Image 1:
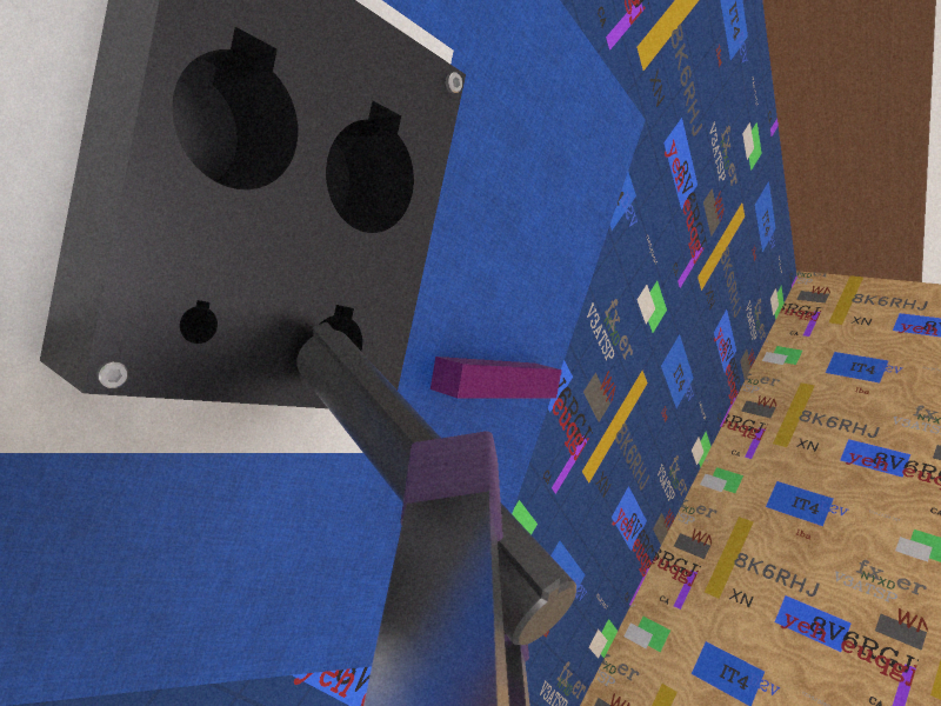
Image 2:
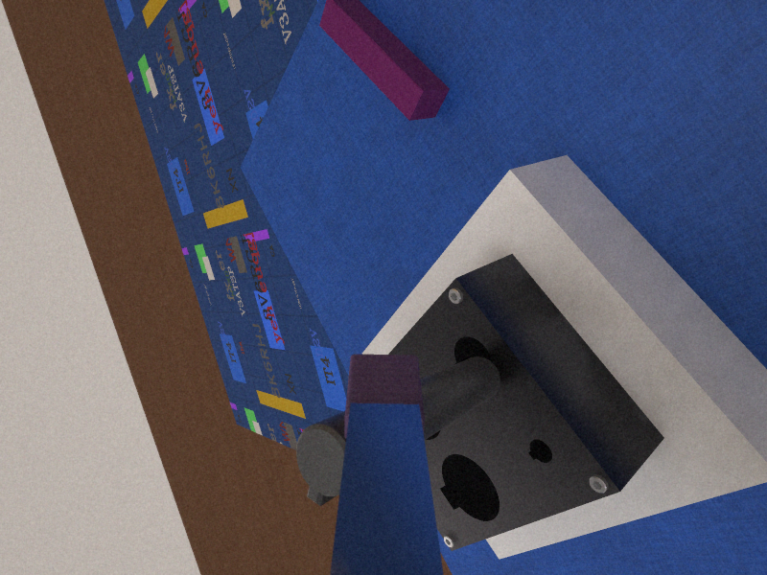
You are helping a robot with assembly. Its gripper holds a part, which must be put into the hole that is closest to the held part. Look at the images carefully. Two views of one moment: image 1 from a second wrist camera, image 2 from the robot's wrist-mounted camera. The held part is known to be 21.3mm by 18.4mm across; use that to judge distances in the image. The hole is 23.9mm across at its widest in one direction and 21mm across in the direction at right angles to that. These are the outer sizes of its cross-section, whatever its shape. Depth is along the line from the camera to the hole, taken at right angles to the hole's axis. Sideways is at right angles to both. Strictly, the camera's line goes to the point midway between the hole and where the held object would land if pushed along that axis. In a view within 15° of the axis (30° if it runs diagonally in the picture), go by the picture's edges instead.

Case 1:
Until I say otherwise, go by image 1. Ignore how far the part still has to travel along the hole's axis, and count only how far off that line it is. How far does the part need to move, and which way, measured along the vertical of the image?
3.6 mm toward the top
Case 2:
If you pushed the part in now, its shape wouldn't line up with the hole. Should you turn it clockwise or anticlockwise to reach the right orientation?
Turn it clockwise.
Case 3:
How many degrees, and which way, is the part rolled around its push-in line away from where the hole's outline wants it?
34° counterclockwise.
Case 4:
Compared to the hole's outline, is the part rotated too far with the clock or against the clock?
against
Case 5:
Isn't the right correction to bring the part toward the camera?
No
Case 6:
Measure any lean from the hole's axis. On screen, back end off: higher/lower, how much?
Lower, 21°
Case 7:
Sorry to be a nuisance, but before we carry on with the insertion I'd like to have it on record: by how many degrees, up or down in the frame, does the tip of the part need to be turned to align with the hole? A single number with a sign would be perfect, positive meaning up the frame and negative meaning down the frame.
-21°
